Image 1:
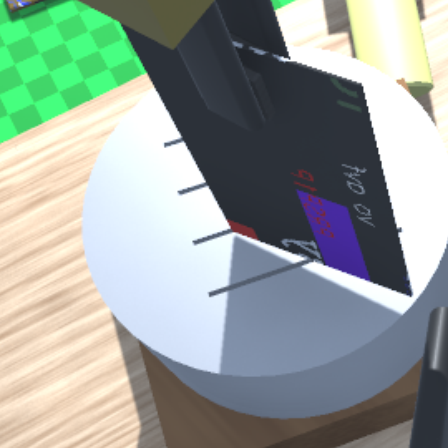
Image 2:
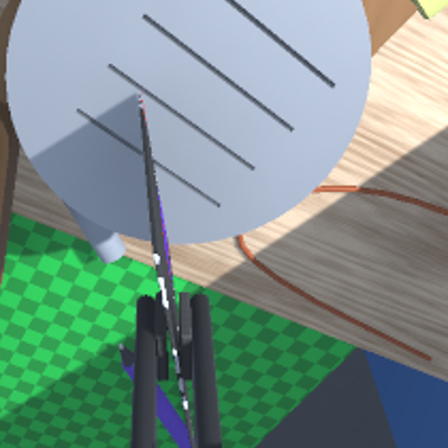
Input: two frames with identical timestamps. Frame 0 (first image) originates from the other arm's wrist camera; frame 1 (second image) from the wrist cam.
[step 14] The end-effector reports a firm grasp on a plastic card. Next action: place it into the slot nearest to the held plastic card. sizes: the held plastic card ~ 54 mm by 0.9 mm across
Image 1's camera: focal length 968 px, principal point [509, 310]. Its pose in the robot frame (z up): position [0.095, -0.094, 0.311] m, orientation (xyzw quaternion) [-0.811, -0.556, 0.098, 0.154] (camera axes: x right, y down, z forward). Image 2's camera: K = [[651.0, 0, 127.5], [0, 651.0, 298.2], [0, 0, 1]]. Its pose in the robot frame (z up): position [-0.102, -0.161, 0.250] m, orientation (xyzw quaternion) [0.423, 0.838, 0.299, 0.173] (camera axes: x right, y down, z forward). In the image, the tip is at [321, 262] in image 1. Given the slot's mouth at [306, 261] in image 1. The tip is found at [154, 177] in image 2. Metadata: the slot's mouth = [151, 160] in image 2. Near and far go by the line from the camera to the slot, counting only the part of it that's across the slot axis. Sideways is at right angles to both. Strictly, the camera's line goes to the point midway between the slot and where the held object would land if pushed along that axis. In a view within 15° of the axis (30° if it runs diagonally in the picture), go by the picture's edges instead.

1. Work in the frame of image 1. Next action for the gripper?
Swing the plastic card's back end 5° toward the camera, pivoting on its tip. Turn it 44° counterclockwise, as seen from its back end. Shift the plastic card 3.4 mm left and 3.3 mm away from the camera. Then slide it straight in.

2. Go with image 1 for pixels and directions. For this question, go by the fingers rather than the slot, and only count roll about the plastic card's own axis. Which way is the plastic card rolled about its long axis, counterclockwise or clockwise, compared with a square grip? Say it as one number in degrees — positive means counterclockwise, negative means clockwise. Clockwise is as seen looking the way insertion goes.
7

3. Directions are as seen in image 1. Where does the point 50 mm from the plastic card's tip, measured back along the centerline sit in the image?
[277, 154]

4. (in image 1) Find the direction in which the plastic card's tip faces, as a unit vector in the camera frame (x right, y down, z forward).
[0.02, 0.44, 0.90]

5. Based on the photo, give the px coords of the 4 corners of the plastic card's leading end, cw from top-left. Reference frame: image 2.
[138, 97], [141, 96], [168, 247], [166, 247]

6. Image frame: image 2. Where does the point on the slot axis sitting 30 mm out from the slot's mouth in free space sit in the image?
[150, 214]

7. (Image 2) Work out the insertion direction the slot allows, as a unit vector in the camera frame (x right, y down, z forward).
[0.04, -0.65, 0.76]

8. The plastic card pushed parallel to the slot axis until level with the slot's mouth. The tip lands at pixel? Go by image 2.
[155, 173]

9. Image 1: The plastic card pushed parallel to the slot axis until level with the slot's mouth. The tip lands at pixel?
[323, 266]
